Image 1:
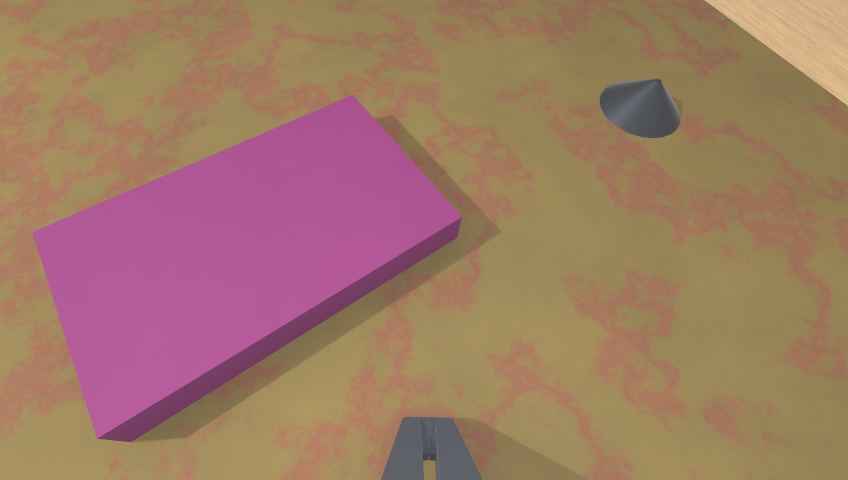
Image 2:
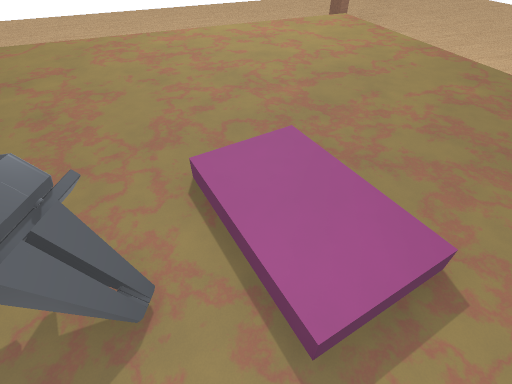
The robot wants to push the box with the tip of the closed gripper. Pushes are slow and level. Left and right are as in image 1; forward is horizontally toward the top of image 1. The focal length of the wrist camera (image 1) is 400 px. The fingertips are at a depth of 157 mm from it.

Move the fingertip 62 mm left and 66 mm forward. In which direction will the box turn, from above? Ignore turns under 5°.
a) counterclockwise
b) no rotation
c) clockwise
b
